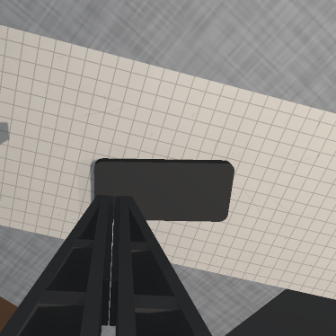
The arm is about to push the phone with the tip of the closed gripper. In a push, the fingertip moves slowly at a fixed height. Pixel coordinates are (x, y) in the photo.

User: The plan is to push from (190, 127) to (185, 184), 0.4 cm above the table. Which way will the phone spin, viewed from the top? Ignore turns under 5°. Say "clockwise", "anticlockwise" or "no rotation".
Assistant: clockwise
